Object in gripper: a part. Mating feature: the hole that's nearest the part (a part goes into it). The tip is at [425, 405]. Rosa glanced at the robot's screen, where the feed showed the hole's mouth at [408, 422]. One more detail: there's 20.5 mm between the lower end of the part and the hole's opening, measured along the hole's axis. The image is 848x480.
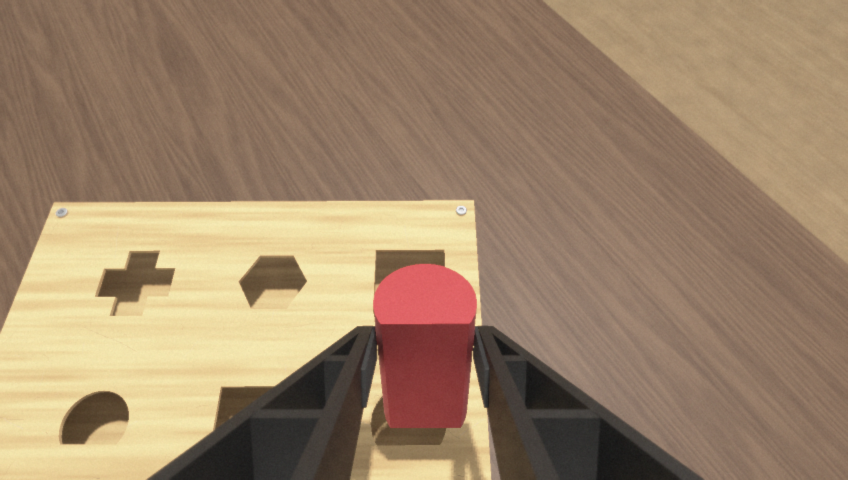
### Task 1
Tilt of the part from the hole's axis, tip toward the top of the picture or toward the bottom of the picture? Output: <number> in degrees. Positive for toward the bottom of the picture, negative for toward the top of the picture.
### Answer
+17
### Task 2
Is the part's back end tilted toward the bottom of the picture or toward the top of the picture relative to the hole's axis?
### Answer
up
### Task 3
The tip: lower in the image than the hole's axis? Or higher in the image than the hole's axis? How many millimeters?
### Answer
higher, 0.4 mm
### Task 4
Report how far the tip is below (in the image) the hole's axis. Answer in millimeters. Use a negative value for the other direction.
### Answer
-0.4
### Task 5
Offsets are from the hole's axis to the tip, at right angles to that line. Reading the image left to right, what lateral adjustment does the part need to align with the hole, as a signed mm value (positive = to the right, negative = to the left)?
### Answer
-5.6 mm
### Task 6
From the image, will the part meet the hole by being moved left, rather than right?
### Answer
Yes
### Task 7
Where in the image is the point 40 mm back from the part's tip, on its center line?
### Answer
[425, 320]
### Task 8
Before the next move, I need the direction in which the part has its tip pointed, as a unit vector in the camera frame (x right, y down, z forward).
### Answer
[0.00, 0.73, 0.68]
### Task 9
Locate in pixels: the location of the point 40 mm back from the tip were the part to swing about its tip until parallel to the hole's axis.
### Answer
[425, 363]
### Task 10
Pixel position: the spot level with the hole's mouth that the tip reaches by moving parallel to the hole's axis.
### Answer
[425, 421]
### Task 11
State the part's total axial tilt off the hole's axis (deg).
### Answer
17 degrees
